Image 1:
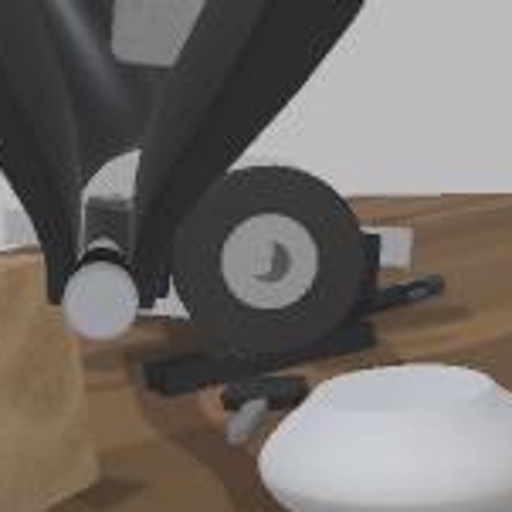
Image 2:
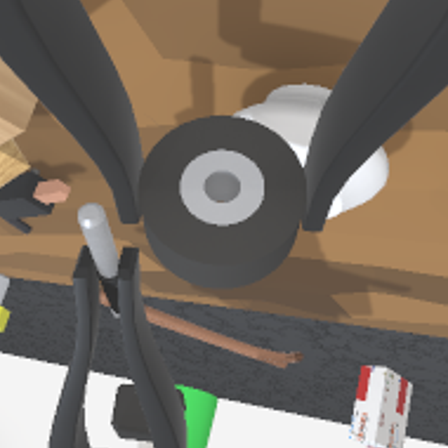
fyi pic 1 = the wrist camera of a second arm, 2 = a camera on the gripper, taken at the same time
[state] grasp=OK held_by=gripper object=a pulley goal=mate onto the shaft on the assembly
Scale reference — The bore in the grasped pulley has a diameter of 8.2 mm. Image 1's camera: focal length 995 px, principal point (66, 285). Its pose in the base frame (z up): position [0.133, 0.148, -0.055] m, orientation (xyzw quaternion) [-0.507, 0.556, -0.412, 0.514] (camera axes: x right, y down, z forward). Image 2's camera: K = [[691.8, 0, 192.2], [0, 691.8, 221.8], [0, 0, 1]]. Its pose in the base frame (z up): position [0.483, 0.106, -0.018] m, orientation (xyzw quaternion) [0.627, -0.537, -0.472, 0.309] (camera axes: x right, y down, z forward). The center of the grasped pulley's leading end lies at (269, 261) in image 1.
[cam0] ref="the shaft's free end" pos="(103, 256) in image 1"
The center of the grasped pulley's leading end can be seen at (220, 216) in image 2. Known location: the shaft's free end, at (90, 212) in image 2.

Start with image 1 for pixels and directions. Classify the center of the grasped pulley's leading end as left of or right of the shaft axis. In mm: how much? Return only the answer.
32.5 mm right
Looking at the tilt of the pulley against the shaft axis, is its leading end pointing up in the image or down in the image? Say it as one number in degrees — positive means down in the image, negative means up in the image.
0.0
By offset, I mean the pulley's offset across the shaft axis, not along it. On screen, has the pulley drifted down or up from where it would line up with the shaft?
Down
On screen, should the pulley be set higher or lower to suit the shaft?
higher
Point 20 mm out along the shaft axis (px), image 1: (103, 249)
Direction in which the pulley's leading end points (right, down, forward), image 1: [-0.04, 0.10, -0.99]
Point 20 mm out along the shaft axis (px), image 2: (76, 174)
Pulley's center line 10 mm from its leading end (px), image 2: (221, 198)
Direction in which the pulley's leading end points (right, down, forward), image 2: [0.02, 0.42, 0.91]
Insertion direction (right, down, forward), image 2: [0.02, 0.42, 0.91]
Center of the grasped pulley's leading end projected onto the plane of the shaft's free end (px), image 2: (220, 220)
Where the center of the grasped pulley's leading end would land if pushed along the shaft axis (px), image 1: (271, 262)
